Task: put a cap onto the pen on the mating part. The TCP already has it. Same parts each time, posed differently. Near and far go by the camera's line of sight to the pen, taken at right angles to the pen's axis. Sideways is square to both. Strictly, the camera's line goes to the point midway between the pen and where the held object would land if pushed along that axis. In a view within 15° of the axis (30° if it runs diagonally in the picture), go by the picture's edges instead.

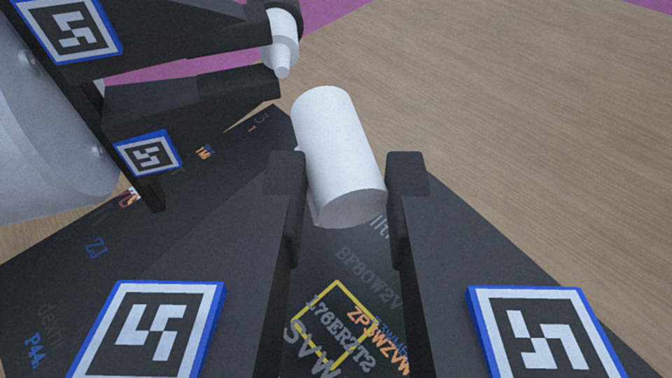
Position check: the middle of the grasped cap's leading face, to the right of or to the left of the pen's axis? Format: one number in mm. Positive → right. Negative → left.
9.9

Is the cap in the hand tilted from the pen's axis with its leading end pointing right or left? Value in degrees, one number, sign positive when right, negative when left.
-5

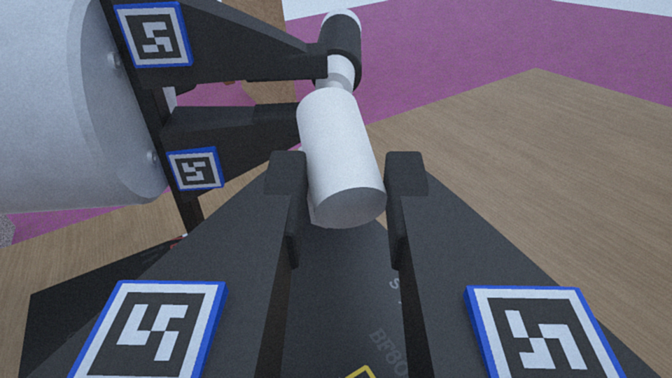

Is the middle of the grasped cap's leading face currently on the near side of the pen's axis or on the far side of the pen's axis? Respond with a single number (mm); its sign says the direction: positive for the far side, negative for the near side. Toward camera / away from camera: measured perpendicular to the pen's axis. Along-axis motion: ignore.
-4.4

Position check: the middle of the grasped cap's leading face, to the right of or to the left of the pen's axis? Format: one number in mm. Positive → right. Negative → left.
-1.3

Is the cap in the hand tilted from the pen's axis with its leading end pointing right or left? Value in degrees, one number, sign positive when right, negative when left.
-15

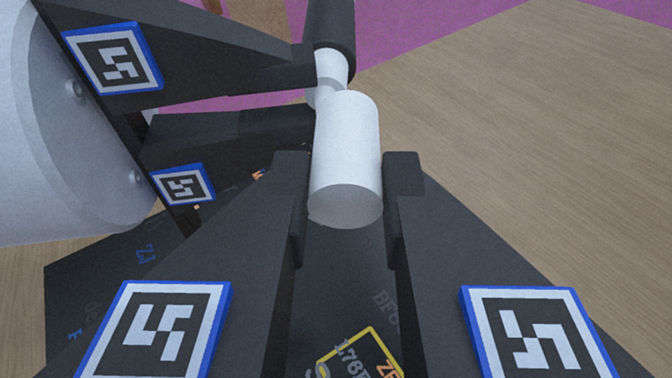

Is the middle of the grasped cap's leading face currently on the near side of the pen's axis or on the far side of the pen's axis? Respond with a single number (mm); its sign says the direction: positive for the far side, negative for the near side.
-1.2

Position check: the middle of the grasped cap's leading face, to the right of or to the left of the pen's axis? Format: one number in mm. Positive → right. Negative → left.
7.1

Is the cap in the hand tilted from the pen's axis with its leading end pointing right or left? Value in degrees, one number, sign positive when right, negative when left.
1

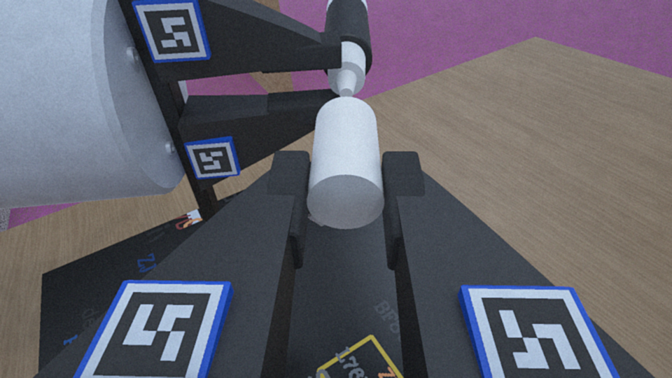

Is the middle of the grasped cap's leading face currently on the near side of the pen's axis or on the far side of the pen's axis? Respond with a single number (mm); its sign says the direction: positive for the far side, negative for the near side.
0.0

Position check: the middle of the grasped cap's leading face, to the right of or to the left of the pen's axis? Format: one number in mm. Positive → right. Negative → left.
0.0

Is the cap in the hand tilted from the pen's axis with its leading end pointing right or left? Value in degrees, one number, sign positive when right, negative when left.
0

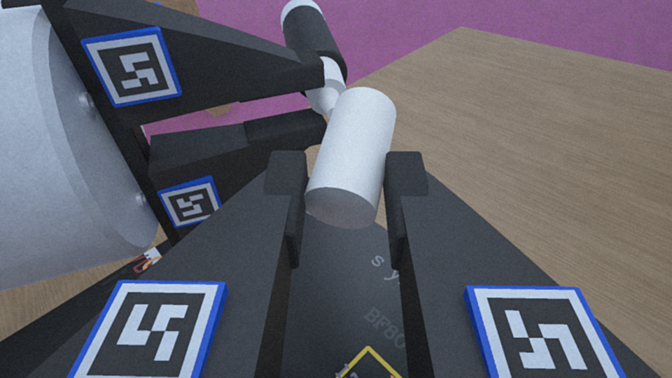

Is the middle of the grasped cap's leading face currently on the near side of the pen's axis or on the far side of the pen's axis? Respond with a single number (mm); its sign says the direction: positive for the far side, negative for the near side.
-2.0

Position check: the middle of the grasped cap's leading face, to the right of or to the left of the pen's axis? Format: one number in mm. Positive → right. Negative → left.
9.2

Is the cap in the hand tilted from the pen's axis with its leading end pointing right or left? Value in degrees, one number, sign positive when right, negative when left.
27

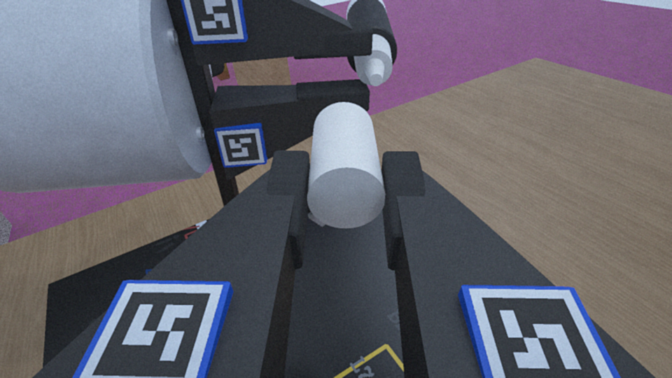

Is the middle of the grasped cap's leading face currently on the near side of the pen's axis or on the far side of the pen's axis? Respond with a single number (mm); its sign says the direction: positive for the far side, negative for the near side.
5.1

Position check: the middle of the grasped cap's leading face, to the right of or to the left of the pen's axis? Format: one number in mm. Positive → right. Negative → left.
-11.7

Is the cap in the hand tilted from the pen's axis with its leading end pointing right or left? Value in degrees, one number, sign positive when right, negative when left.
-2

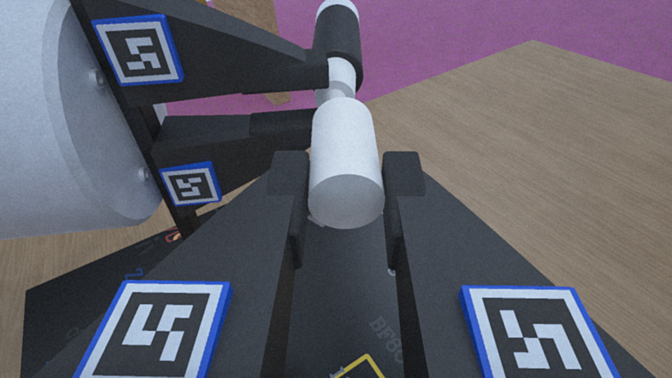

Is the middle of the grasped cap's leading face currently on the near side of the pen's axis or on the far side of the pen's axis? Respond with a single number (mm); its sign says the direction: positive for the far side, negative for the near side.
-0.1

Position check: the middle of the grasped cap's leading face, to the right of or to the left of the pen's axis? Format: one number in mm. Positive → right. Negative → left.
2.6

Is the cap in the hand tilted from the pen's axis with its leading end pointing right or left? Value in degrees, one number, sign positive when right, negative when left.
-2

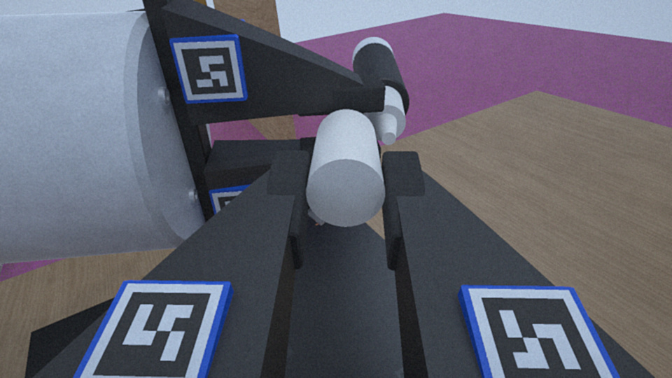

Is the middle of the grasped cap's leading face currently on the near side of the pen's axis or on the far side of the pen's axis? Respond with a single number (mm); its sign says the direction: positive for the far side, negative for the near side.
-2.5

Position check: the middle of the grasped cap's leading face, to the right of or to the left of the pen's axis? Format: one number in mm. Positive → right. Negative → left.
-13.3

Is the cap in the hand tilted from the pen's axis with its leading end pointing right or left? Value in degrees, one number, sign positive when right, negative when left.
-1
